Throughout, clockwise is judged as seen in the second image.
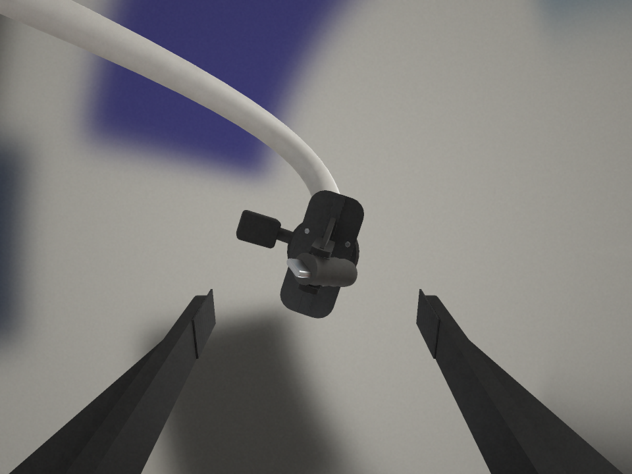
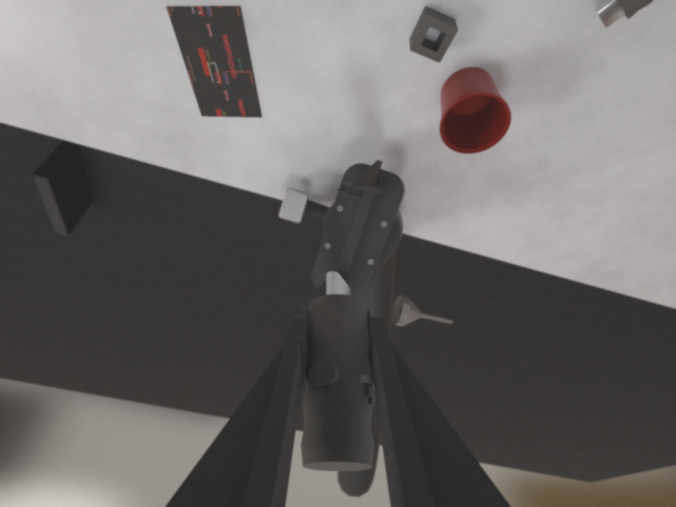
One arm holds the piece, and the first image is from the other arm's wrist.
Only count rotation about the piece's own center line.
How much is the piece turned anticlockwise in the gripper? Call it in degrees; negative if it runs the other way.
23
